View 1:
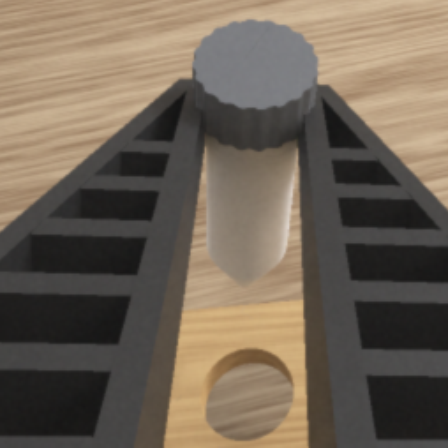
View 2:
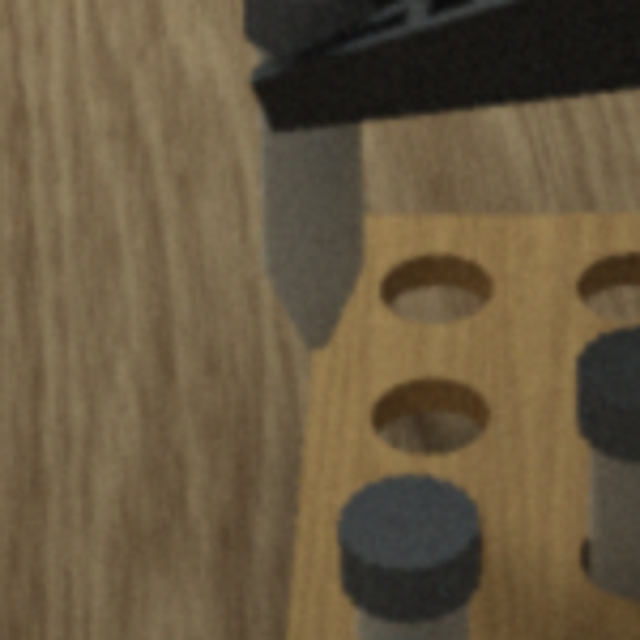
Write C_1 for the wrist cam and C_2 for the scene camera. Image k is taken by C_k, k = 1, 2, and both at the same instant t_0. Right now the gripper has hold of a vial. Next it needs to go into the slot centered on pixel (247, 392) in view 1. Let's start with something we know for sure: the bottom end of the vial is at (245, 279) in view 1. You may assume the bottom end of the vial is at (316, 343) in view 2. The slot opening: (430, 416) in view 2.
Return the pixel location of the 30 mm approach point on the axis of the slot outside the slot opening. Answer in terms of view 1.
(226, 306)
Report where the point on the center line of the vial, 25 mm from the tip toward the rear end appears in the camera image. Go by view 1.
(249, 197)
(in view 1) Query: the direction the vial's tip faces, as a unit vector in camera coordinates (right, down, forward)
[-0.10, 0.73, 0.68]
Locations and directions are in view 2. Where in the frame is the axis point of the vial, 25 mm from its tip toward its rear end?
(312, 182)
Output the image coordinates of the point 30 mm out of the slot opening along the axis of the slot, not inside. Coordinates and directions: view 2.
(424, 241)
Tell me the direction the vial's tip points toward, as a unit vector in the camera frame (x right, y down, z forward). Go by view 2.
[0.00, 0.93, 0.37]
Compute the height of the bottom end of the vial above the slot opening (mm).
12.1
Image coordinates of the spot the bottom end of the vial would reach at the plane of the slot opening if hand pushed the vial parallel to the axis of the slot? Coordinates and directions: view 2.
(319, 412)
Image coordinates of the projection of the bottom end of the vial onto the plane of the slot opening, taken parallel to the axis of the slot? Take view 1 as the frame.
(251, 312)
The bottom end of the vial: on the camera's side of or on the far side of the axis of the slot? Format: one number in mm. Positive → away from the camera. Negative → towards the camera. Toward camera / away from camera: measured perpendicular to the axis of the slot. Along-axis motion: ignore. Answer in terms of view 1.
15.0
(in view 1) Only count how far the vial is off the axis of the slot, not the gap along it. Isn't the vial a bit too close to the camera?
No
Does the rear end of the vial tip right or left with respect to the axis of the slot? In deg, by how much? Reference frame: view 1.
7° right
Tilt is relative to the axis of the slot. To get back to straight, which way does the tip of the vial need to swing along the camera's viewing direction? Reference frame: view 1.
Toward the camera
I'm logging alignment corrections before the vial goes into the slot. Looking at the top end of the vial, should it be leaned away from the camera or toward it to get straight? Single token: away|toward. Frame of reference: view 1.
away
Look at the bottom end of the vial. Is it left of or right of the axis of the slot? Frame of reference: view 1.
Right
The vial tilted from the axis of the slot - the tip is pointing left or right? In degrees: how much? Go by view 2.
1° left
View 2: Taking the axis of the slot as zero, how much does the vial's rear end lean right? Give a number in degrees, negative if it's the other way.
1
